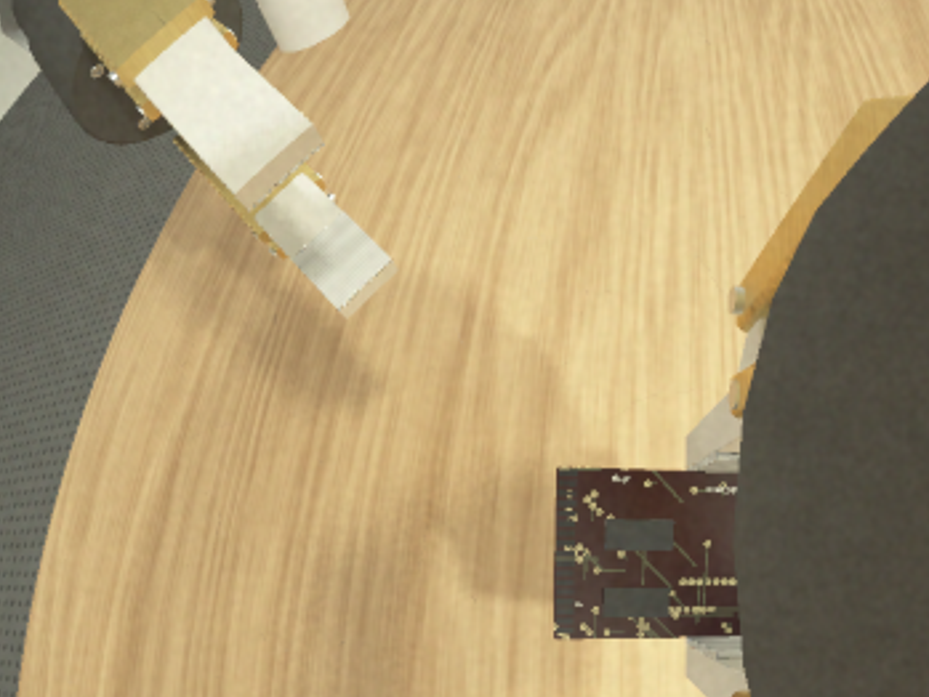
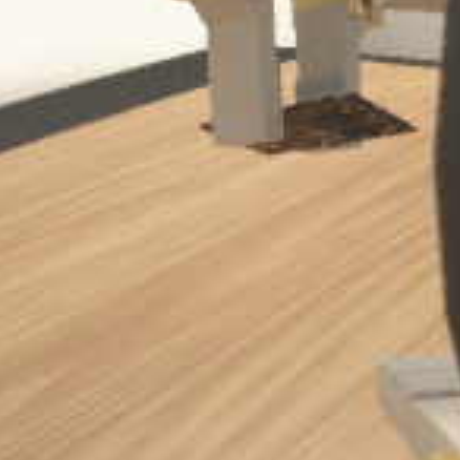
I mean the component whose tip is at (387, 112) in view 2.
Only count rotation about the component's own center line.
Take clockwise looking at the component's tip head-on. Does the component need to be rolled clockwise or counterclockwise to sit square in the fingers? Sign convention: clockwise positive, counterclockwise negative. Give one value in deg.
-13

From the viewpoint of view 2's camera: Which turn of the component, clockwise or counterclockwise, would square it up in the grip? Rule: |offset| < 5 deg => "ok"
counterclockwise

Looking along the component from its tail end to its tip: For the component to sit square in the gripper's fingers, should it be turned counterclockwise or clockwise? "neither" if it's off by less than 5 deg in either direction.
clockwise

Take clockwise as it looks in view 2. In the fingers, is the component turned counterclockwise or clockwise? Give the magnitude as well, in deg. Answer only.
clockwise, 13 deg
